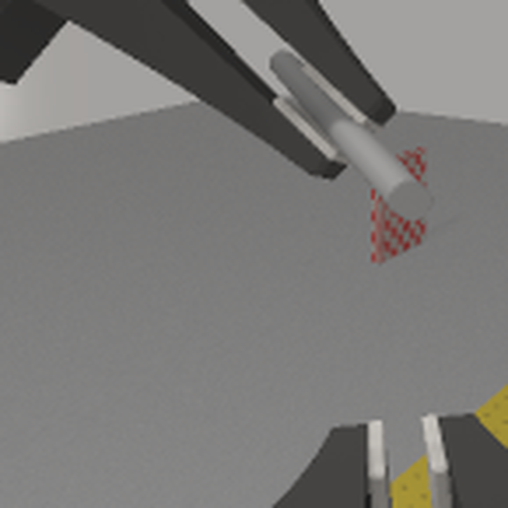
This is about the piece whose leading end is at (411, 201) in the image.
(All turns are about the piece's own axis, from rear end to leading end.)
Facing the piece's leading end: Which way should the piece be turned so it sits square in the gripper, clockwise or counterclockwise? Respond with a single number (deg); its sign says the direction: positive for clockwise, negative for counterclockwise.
3
